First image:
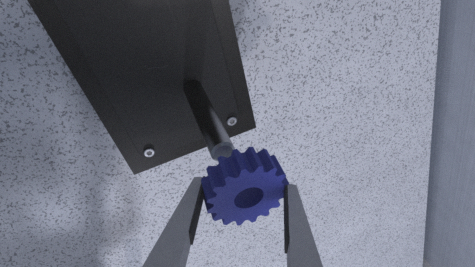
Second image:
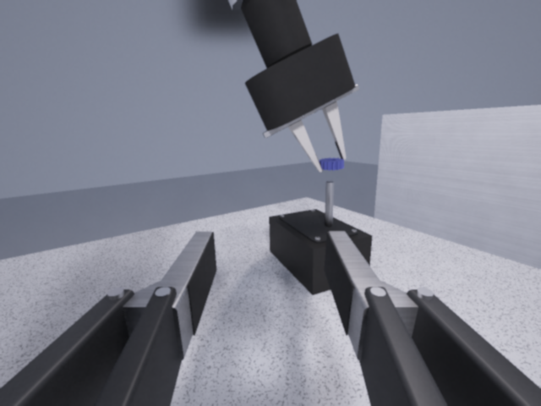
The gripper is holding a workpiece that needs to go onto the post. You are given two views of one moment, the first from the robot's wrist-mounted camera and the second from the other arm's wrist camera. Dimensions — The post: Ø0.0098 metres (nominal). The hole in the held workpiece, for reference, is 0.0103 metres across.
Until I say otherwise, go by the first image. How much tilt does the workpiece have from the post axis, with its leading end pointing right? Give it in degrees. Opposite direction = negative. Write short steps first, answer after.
Leading end at (240, 177)
10 mm back along its center line: (249, 199)
If it were straight, that would be at (250, 198)
The difference has a component of 1.7 px left
At about 3.05 px/mm, that's 1.7 / 3.05 = 0.6 mm
Its back end leans asin(0.6 / 10) = 3° that way, so its leading end points right
Final answer: 3

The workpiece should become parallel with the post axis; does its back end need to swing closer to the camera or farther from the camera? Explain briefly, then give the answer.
Leading end at (240, 177)
10 mm back along its center line: (249, 199)
If it were straight, that would be at (250, 198)
The difference has a component of 0.7 px farther from the camera
At about 1.92 px/mm, that's 0.7 / 1.92 = 0.4 mm
Its back end leans asin(0.4 / 10) = 2° that way, so its leading end points closer to the camera
Final answer: Closer
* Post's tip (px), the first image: (223, 153)
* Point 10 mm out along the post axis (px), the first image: (231, 170)
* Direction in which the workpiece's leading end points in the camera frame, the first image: [-0.29, -0.61, 0.74]
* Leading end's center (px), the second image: (331, 167)
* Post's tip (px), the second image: (330, 181)
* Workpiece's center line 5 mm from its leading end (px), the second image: (331, 163)
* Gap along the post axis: 15.6 mm
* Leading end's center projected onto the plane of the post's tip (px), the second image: (330, 180)
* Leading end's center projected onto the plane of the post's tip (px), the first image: (227, 150)
